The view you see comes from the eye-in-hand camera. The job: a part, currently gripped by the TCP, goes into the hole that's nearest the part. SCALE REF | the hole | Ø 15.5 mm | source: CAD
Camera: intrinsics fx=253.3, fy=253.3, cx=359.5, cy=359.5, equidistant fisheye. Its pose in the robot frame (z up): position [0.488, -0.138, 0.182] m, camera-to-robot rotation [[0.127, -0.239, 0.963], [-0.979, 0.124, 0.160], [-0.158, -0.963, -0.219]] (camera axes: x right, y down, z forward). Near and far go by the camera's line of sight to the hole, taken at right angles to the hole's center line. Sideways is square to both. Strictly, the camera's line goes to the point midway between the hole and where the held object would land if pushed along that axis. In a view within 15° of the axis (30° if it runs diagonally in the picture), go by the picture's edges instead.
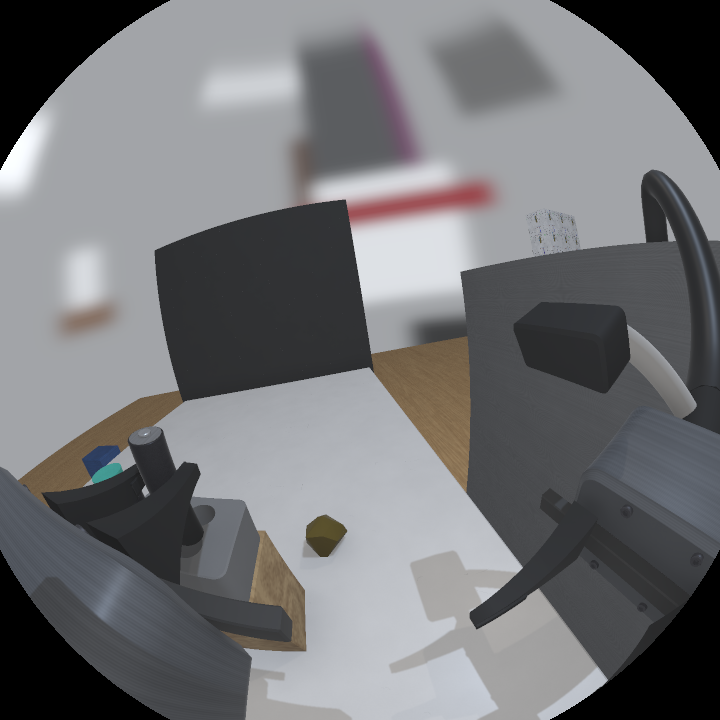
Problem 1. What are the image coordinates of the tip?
(189, 534)
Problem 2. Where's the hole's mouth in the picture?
(186, 544)
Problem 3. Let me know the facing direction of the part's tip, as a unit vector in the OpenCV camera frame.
[-0.01, 0.97, 0.23]
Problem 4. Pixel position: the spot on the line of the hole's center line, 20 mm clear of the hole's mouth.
(166, 511)
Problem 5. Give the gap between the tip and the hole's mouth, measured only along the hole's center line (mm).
1.6
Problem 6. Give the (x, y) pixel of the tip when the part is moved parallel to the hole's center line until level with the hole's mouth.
(190, 536)
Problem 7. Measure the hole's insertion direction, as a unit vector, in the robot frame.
[-0.03, 0.10, -0.99]
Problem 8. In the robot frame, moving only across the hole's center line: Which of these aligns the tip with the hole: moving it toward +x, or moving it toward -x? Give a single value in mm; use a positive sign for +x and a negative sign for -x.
-5.0
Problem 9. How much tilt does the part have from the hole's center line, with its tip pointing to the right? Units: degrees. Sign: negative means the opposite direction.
-1
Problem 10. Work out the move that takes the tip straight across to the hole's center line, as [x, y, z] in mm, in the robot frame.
[-5.0, -1.2, 0.0]
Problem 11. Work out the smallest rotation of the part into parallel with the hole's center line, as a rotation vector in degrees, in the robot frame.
[-4, 1, 0]
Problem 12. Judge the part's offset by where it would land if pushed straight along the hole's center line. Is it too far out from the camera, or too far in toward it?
Too far out from the camera, 3.4 mm.
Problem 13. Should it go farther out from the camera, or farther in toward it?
Farther in toward the camera, 3.4 mm.
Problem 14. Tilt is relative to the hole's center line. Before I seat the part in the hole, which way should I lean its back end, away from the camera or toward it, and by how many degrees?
Away from the camera, by 4 degrees.
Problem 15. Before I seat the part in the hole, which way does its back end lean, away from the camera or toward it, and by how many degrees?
Toward the camera, by 4 degrees.
